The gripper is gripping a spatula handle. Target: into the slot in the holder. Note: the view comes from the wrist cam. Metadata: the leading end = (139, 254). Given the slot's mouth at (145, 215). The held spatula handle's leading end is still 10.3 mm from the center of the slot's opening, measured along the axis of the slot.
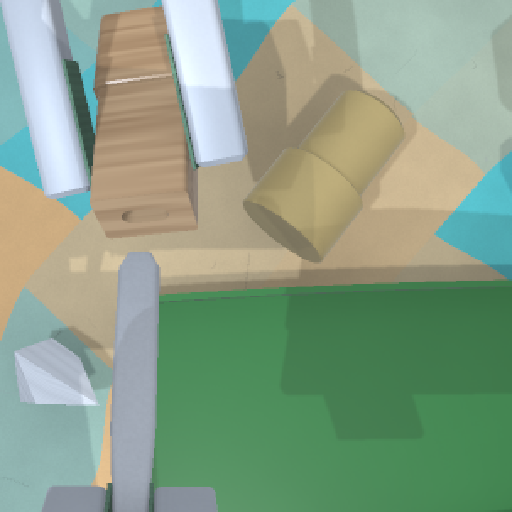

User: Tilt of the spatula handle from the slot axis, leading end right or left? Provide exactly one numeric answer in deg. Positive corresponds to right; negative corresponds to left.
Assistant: +1
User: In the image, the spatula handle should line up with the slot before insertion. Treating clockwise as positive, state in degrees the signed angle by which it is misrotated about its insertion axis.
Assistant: +12°
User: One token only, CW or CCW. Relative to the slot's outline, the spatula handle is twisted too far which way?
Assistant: CW
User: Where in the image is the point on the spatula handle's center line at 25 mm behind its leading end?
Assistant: (135, 347)
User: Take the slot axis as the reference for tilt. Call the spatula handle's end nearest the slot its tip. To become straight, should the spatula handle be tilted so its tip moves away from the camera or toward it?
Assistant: It should be tilted so its tip moves toward the camera.
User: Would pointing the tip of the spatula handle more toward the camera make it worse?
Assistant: No
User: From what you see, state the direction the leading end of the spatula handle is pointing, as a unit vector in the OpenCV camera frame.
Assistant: [0.00, -0.91, 0.41]
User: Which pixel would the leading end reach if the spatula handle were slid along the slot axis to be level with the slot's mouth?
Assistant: (141, 218)
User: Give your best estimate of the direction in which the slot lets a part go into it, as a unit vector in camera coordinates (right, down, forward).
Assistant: [-0.01, -0.95, 0.31]
